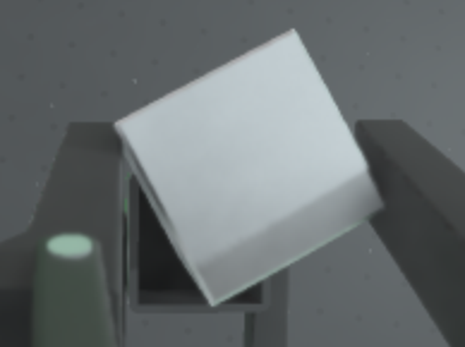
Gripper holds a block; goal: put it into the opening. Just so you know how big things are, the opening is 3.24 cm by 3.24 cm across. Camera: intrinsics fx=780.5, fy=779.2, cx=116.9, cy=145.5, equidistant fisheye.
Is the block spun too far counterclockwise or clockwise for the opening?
Counterclockwise
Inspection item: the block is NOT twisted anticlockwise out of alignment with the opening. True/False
False
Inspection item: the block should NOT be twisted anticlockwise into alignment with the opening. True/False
True
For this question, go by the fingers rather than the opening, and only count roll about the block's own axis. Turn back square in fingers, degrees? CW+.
+28°
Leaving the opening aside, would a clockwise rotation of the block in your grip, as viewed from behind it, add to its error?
No
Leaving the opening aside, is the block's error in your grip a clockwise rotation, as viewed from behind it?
No
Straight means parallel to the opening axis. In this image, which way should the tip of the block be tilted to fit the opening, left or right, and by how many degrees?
Left, 2 degrees
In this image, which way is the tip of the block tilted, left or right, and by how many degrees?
Right, 2 degrees
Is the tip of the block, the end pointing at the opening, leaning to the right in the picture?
Yes
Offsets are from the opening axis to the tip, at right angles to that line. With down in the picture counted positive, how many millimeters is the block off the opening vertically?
-17.6 mm
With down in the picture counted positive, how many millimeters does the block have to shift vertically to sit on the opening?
17.6 mm
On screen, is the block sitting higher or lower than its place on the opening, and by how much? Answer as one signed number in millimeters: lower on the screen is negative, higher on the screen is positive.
+17.6 mm
